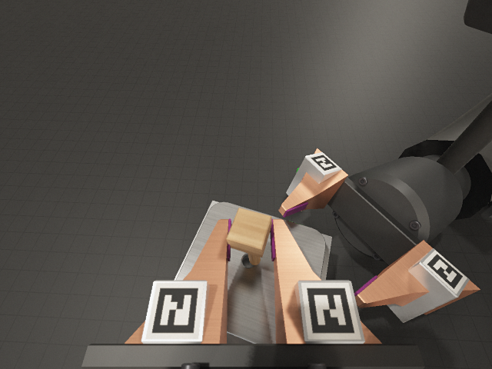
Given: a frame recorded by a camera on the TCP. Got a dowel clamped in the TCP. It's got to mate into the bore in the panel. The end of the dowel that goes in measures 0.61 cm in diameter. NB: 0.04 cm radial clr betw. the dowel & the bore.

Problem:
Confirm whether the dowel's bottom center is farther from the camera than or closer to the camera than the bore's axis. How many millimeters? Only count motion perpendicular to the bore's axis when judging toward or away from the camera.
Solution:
farther, 0.5 mm

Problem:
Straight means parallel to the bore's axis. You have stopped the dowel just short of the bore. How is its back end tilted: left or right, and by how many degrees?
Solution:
Left, 5°
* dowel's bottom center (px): [254, 259]
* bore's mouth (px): [248, 260]
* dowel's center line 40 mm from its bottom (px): [250, 231]
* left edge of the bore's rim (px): [242, 260]
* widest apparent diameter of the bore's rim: 13 px
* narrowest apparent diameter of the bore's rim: 12 px
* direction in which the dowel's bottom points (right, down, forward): [0.08, 0.55, 0.83]
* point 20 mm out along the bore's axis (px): [248, 248]
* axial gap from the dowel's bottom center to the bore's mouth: 1.2 mm
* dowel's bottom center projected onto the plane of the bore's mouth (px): [254, 260]
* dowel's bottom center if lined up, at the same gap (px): [248, 260]
